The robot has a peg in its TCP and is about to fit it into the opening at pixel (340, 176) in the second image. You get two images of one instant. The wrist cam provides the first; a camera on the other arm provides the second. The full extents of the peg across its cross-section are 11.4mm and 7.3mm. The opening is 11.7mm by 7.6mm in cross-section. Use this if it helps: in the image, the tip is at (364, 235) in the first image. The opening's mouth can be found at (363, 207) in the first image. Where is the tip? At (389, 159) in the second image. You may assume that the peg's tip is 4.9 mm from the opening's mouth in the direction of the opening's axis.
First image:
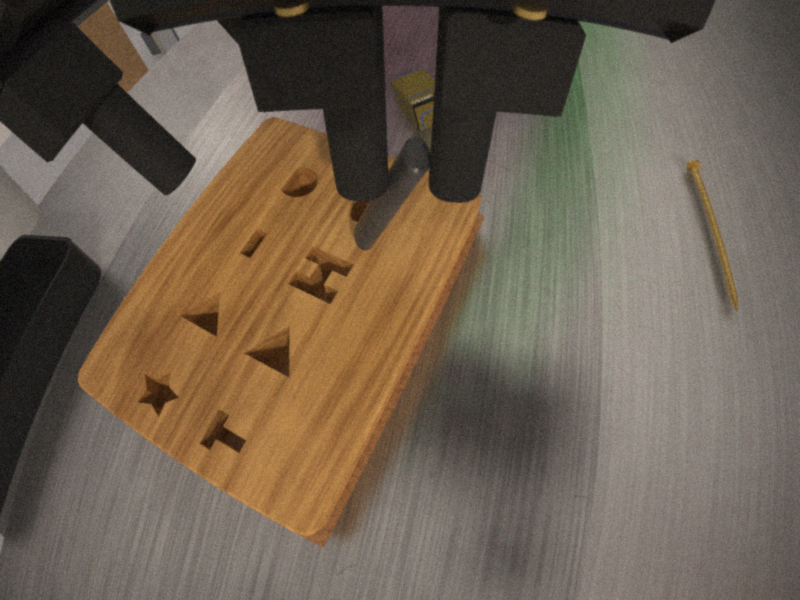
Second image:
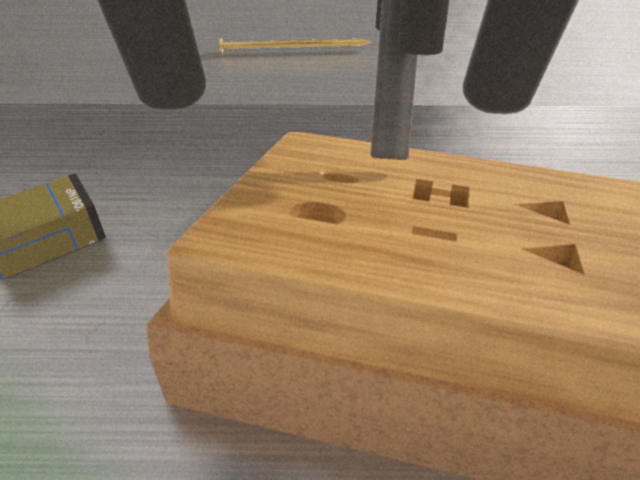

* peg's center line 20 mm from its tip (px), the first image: (385, 202)
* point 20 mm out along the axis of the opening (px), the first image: (362, 169)
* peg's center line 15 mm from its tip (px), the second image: (393, 105)
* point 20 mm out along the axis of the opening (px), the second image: (346, 107)
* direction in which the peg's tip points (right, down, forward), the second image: [-0.06, 0.98, 0.17]
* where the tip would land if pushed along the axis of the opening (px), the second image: (387, 174)
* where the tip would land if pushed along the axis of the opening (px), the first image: (364, 243)
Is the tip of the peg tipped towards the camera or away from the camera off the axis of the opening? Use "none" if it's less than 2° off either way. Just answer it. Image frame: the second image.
towards
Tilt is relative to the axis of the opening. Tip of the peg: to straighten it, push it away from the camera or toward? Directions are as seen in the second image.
Away
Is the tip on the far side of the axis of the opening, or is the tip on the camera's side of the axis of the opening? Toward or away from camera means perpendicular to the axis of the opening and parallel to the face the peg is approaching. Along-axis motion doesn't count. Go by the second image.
far side
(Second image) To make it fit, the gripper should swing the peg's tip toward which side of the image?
Left
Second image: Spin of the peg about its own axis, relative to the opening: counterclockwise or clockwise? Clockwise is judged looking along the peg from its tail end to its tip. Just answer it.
counterclockwise
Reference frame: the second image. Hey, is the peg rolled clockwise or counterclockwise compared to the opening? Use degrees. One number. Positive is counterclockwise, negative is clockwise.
23.9
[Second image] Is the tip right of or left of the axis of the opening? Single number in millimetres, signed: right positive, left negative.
13.4
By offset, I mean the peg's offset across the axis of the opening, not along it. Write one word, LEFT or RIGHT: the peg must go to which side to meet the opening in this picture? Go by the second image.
LEFT
